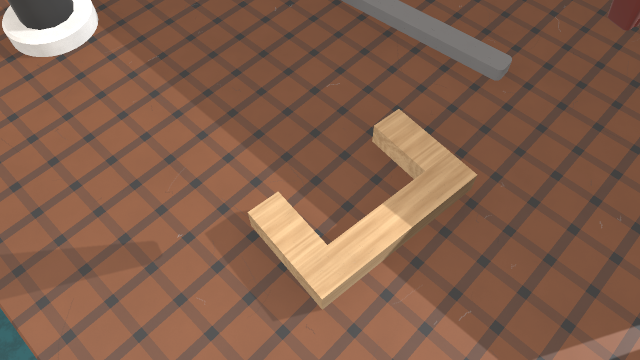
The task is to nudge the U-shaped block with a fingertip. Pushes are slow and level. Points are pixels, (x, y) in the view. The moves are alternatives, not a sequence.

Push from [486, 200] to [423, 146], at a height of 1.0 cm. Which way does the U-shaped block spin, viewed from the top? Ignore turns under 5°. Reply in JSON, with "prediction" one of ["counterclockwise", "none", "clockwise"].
{"prediction": "counterclockwise"}

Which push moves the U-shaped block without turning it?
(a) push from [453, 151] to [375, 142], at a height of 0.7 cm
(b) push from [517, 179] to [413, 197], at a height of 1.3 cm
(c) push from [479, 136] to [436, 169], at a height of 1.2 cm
(c)

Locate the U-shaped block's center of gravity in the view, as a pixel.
[373, 209]

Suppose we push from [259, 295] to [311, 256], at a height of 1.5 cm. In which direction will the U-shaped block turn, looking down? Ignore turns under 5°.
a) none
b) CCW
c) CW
a

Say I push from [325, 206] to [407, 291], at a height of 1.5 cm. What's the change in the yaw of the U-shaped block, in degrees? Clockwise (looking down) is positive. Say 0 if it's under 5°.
-34

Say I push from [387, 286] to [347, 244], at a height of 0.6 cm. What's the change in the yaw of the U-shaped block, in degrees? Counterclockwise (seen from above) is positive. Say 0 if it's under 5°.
-17

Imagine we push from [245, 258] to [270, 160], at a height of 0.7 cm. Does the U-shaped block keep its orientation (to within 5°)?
No

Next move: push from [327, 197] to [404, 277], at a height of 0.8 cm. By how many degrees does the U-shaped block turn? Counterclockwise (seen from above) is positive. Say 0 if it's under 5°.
25

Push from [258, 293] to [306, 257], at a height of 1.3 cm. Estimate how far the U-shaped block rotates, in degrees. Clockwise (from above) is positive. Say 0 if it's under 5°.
0
